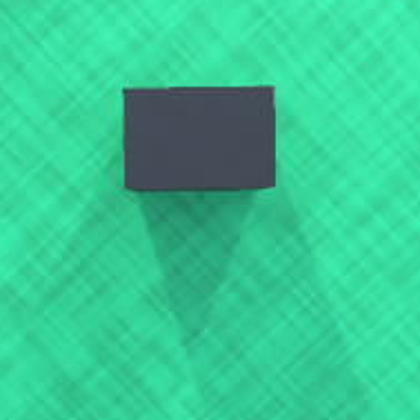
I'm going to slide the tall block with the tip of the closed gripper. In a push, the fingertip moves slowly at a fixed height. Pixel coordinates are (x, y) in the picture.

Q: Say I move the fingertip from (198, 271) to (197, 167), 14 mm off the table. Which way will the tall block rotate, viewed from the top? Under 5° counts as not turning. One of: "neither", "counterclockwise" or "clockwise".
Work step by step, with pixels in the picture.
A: In the picture, it goes mostly up.
The center of mass is at (197, 144).
The push's line passes through the center of mass.
Pushing up, through the center of mass, slides it with almost no turn.
Answer: neither
